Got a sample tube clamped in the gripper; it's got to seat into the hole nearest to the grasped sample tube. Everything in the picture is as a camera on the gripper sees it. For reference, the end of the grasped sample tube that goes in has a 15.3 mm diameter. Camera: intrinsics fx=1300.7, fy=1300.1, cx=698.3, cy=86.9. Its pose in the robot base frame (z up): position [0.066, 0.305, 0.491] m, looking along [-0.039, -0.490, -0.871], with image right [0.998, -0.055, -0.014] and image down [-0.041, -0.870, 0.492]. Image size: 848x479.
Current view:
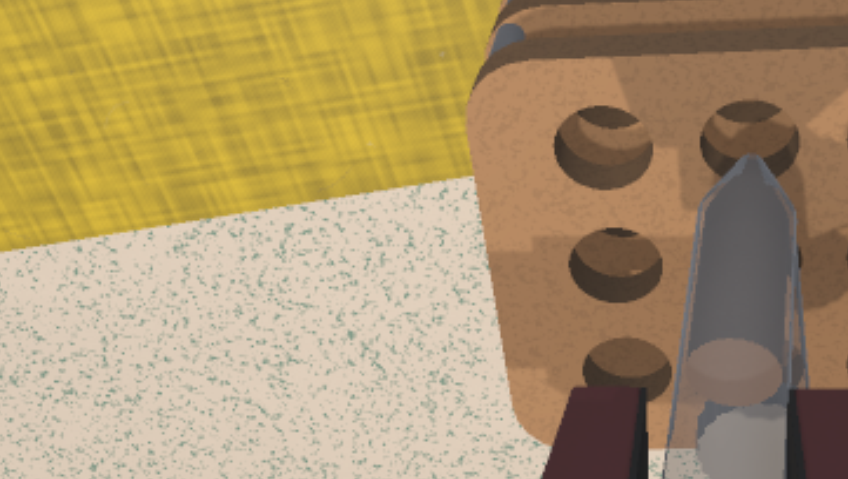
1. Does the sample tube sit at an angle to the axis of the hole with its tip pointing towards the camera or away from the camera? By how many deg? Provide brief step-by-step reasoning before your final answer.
Tip at (751, 162)
50 mm back along its center line: (731, 400)
If it were straight, that would be at (760, 375)
The difference has a component of 26.9 px away from the camera
At about 5.87 px/mm, that's 26.9 / 5.87 = 4.6 mm
Its back end leans asin(4.6 / 50) = 5° that way, so its tip points towards the camera
So: Towards, 5°
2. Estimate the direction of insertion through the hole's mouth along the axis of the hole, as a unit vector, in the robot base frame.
[0.00, 0.00, -1.00]
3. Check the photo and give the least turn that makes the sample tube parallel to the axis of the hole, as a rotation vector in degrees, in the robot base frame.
[-5, 4, 0]
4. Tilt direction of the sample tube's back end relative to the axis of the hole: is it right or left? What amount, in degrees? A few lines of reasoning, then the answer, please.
Tip at (751, 162)
50 mm back along its center line: (731, 400)
If it were straight, that would be at (760, 375)
The difference has a component of 30.0 px left
At about 7.76 px/mm, that's 30.0 / 7.76 = 3.9 mm
Its back end leans asin(3.9 / 50) = 4° that way, so its tip points right
So: Left, 4°
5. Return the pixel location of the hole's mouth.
(749, 142)
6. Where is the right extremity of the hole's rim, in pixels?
(799, 141)
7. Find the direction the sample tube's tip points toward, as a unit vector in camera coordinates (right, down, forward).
[0.09, -0.57, 0.82]
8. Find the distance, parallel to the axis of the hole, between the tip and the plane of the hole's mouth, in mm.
6.3 mm
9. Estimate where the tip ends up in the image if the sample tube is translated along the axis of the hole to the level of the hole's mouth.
(750, 142)
